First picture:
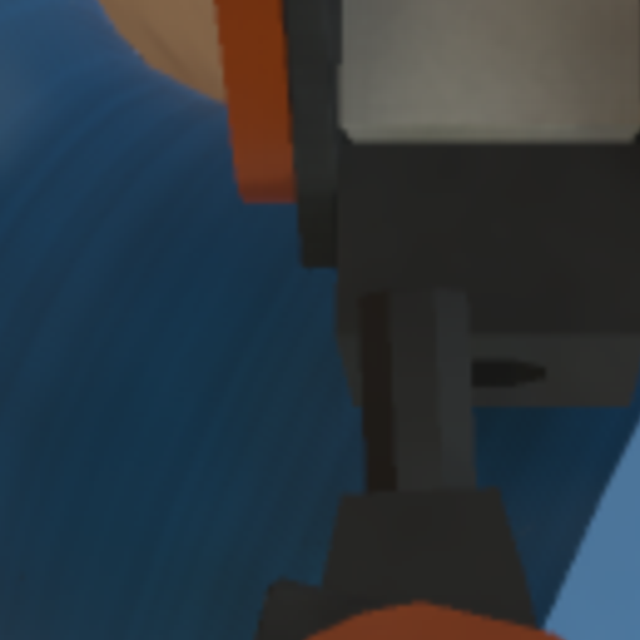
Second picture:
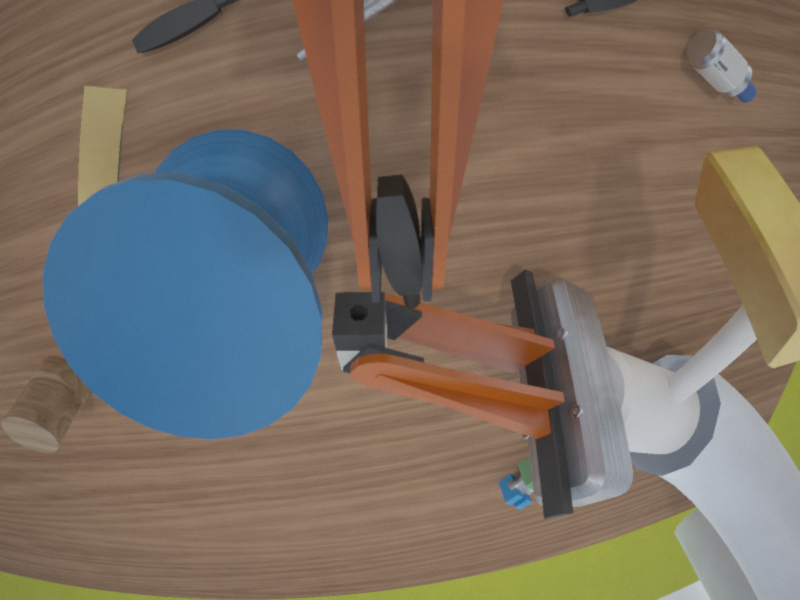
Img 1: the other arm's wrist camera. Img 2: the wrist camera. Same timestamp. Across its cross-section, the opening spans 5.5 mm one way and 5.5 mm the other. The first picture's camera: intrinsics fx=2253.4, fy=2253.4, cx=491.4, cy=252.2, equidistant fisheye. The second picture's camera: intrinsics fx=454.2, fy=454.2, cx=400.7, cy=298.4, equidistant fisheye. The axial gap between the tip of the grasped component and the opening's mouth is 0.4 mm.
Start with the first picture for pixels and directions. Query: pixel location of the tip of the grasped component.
(413, 296)

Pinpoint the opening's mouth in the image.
(491, 373)

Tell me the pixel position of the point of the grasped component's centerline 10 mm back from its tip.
(422, 524)

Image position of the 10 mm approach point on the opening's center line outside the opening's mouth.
(491, 568)

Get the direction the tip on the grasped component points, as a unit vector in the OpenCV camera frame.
[-0.05, -0.98, 0.18]

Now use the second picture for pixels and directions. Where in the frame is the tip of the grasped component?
(412, 301)

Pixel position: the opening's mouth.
(358, 312)

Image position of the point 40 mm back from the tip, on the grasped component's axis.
(394, 208)

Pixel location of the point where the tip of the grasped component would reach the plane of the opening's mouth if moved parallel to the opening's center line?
(412, 302)

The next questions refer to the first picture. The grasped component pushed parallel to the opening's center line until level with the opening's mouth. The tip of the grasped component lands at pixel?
(413, 286)

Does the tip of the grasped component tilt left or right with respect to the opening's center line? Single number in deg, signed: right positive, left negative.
-3

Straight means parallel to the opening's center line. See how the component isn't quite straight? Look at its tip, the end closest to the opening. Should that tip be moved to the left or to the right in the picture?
Right

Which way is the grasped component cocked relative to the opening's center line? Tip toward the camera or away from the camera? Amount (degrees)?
toward, 6°

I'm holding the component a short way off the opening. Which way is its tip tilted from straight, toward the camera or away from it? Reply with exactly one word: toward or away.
toward

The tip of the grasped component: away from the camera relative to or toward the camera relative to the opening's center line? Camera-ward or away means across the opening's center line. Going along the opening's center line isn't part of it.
toward

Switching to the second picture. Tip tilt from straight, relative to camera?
2° away from the camera.

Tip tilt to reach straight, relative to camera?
2° toward the camera.

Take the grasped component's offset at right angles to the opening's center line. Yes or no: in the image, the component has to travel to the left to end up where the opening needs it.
Yes

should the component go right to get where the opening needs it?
no
